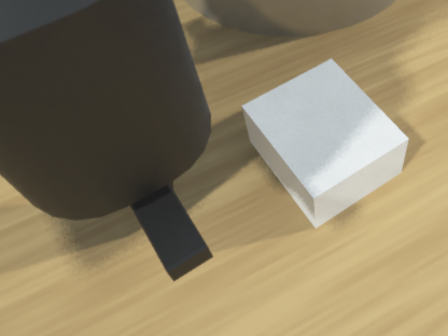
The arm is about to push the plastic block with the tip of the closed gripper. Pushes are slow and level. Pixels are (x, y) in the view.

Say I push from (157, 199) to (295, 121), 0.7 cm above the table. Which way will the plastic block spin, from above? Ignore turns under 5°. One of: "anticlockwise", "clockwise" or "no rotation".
clockwise
